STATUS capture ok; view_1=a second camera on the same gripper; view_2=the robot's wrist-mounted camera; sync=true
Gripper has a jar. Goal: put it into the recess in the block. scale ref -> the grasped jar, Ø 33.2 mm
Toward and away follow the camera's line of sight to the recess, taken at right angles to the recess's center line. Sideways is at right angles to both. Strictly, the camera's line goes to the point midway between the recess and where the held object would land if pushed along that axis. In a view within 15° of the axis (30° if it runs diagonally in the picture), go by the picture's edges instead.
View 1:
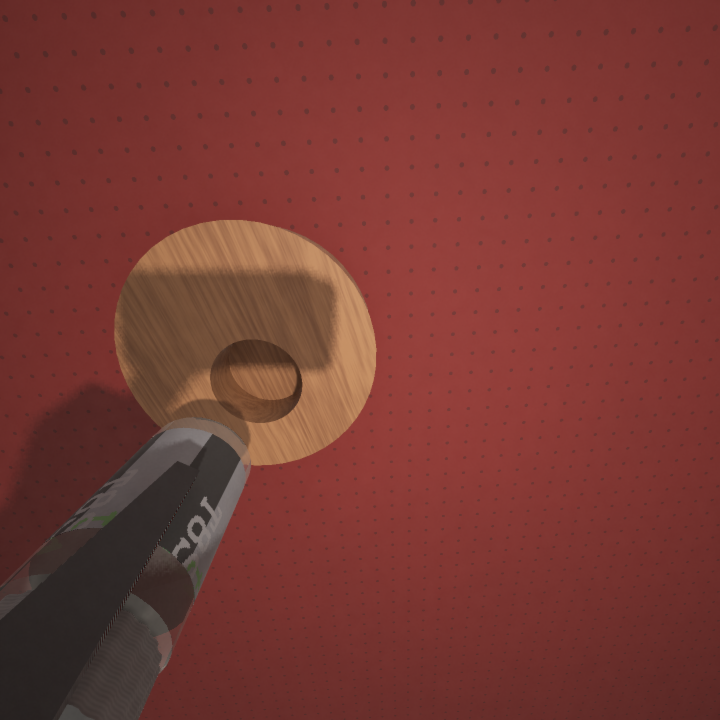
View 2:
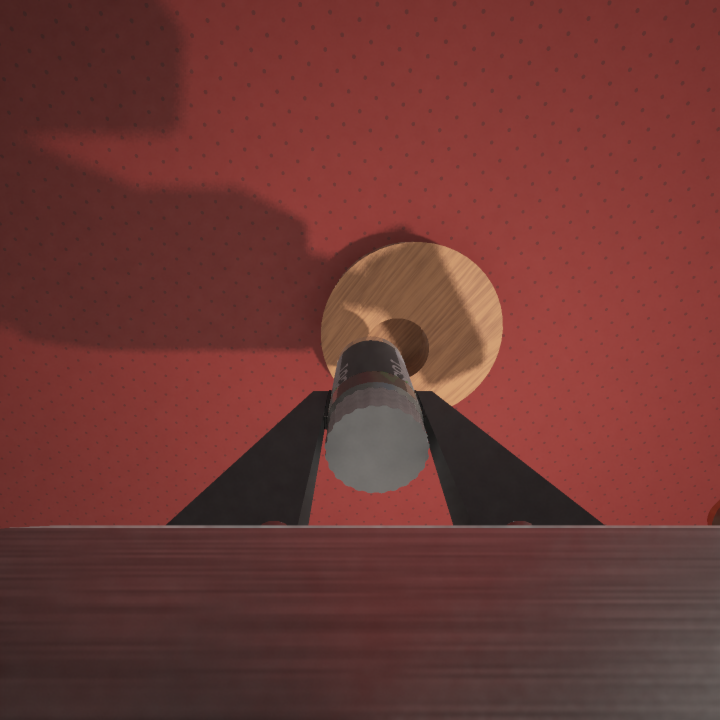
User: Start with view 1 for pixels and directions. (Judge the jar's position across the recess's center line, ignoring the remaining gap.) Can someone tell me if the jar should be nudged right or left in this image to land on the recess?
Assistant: It should be nudged right.
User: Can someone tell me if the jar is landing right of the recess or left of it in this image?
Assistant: It's landing left of it.
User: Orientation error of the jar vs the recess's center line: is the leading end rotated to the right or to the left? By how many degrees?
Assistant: 0 degrees
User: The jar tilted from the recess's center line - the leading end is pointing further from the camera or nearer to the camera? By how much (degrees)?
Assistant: 0 degrees
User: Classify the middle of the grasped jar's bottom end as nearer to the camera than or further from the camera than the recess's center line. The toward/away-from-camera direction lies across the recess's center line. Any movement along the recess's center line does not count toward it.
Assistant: Further
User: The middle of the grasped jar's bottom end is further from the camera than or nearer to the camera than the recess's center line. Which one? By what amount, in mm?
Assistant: 16.7 mm further
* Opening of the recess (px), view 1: (256,383)
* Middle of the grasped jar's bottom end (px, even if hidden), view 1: (203,457)
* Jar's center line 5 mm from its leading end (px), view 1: (197,466)
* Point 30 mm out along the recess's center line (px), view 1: (232,418)
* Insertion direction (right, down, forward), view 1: [-0.03, -0.33, 0.94]
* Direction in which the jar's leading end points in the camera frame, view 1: [-0.03, -0.33, 0.94]
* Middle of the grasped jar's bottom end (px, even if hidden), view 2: (370,367)
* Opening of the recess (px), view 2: (396,350)
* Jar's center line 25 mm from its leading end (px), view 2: (371,388)
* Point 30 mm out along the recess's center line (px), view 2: (402,369)
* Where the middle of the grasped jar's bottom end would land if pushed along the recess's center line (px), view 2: (368,346)
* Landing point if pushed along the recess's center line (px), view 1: (235,410)
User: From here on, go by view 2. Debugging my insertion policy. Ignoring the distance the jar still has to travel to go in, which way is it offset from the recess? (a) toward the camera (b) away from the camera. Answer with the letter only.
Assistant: a
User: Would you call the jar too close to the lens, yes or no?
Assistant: Yes
